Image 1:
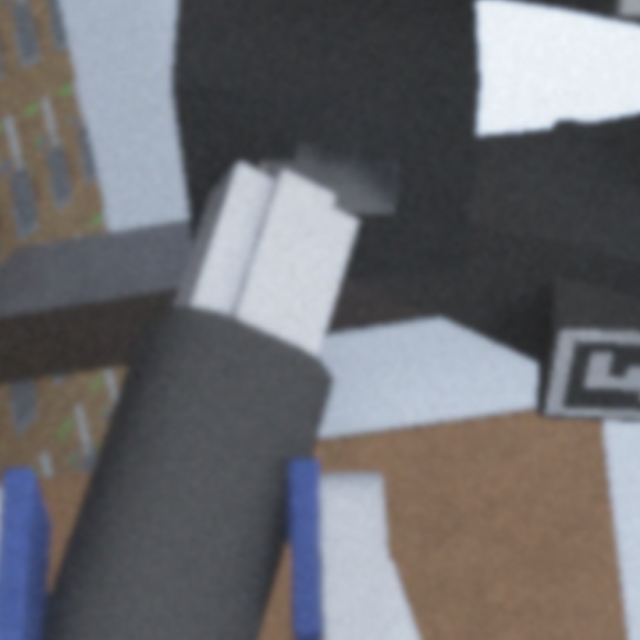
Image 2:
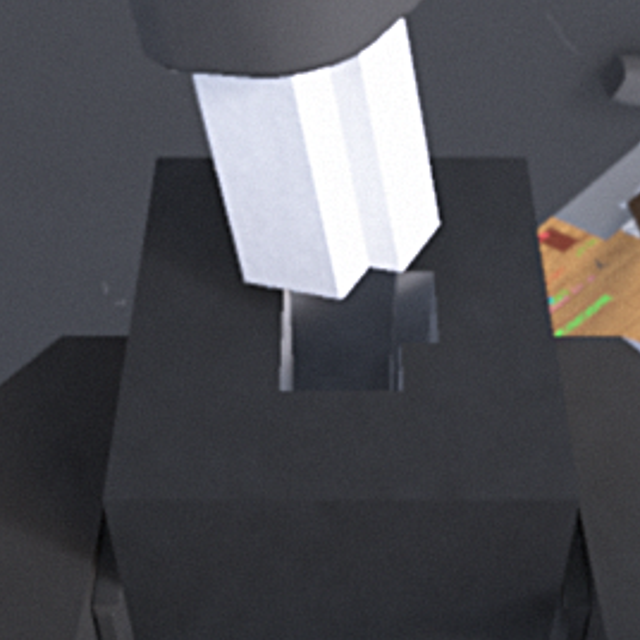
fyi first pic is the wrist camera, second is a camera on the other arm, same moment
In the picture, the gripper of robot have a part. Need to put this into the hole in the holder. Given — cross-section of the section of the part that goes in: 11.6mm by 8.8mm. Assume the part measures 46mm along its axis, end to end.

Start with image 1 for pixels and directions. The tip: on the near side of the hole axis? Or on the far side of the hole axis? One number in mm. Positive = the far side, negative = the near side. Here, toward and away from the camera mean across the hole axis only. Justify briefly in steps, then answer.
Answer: Image 1: tip at (284, 204), hole at (328, 188)
Image 2: tip at (341, 238), hole at (341, 306)
Let g be the gap along the axis, d the offset away from image 1's camera, and s the offset to the right in image 1
s ≈ -3.8 mm
In image 1 it looks 1.4 mm out along the axis: 0.75 g + 0.66 d + 0.01 s = 1.4
In image 2 it looks 0.0 mm across the axis (right is positive): -1.0 d - 0.04 s = 0.0
Solving: g = 1.8 mm, d = 0.2 mm
Answer: +0.2
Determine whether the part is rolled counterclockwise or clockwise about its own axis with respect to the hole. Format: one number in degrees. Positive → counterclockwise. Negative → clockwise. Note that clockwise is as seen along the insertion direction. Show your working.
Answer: Across its tip, its midline runs from (226, 175) to (342, 231)
Matched to the hole, that would run from (221, 190) to (348, 217)
So it's rolled about 28° clockwise
Answer: -28
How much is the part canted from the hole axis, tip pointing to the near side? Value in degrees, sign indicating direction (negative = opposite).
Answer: +11
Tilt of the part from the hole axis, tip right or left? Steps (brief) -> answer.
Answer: Tip at (284, 204)
30 mm back along its center line: (185, 515)
If it were straight, that would be at (276, 497)
The difference has a component of 93.5 px left
At about 12.47 px/mm, that's 93.5 / 12.47 = 7.5 mm
Its tail end leans asin(7.5 / 30) = 14° that way, so its tip points right
Answer: Right
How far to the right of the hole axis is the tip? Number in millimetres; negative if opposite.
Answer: -3.8
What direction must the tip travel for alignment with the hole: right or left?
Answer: Right
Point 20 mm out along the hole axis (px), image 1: (326, 373)
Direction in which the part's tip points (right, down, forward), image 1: [0.26, -0.91, 0.32]
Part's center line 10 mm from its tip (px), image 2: (310, 93)
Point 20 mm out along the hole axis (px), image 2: (341, 47)
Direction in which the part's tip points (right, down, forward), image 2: [0.18, 0.89, 0.42]
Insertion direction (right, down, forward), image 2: [0.00, 0.76, 0.65]
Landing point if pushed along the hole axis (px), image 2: (341, 258)
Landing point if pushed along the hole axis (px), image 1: (285, 188)
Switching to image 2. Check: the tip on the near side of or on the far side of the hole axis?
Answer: Far side
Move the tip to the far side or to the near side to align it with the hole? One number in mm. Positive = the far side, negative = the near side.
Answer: -3.8
